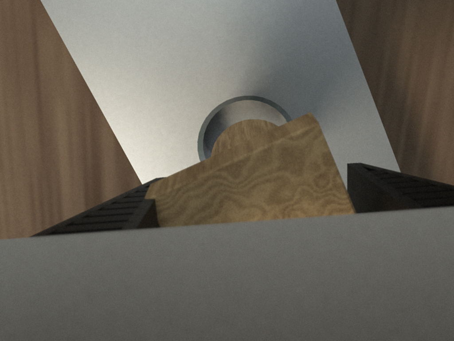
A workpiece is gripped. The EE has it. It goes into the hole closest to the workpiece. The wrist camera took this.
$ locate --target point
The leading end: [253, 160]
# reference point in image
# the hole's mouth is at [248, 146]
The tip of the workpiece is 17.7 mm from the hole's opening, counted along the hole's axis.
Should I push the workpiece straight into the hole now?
Yes. It's lined up and straight, so push it straight in.
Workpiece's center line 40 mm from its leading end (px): [261, 205]
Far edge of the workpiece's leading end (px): [259, 200]
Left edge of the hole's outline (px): [203, 153]
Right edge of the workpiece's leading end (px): [295, 153]
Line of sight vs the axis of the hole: 16°
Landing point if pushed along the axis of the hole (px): [250, 146]
